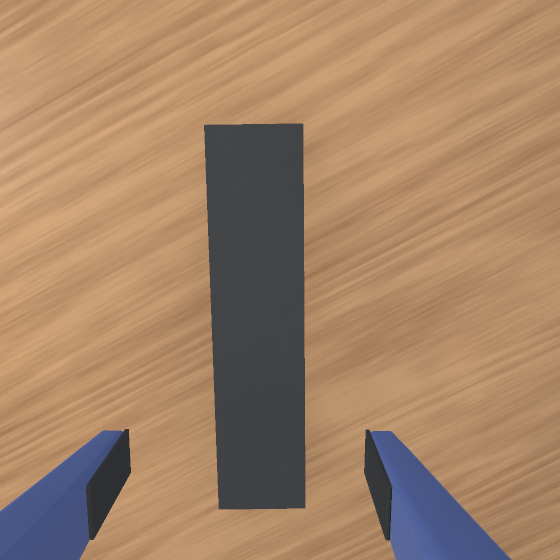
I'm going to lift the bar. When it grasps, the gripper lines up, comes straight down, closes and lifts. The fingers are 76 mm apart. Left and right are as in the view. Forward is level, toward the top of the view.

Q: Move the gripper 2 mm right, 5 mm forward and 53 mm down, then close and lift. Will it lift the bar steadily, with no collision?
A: Yes
